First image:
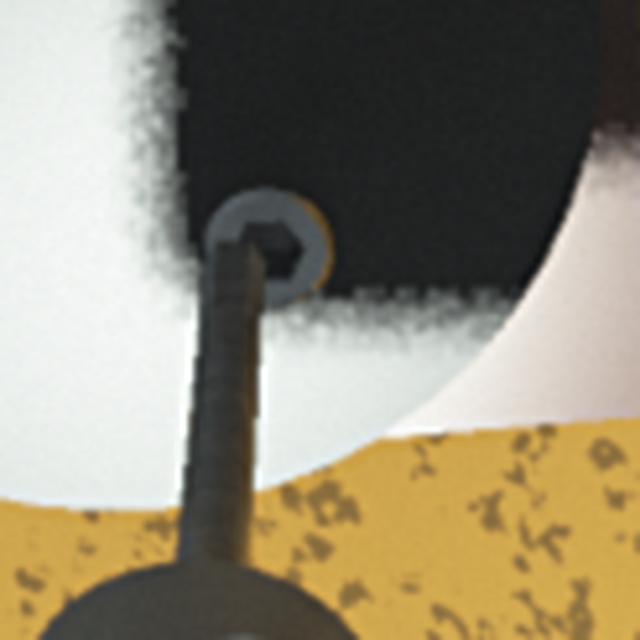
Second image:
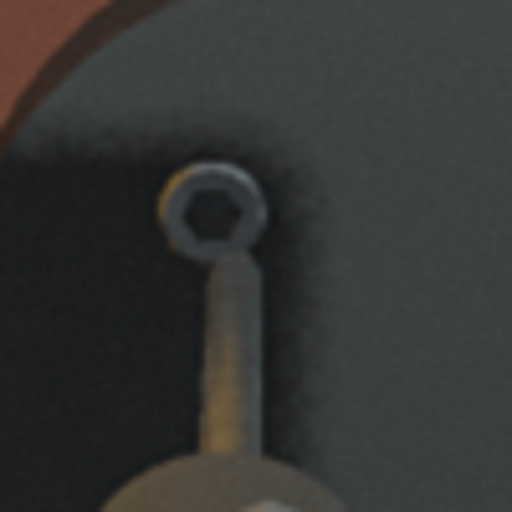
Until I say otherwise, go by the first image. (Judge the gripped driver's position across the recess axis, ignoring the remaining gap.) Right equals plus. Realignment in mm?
1.9 mm

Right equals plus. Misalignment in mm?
-1.9 mm

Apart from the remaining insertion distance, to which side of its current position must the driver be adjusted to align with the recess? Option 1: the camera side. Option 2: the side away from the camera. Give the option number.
2
